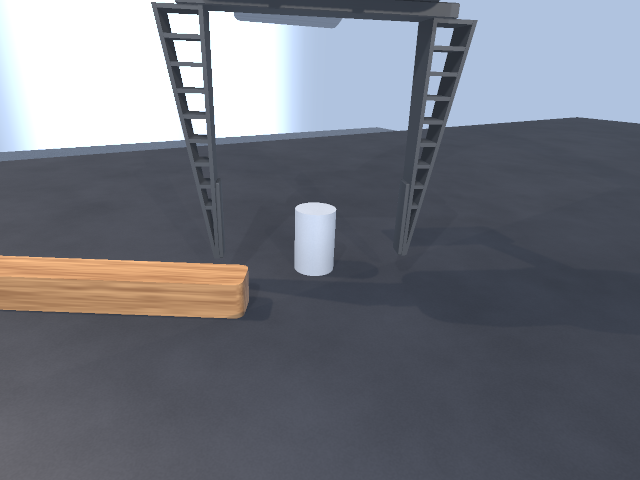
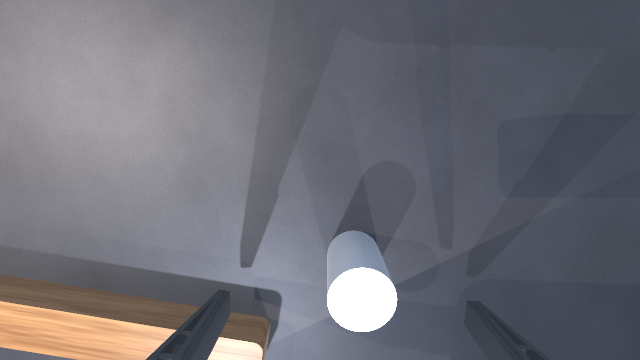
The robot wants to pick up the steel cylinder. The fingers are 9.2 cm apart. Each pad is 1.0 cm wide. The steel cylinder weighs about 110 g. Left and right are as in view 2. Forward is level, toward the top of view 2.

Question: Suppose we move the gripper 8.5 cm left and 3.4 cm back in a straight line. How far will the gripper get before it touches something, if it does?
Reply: About 1.8 cm
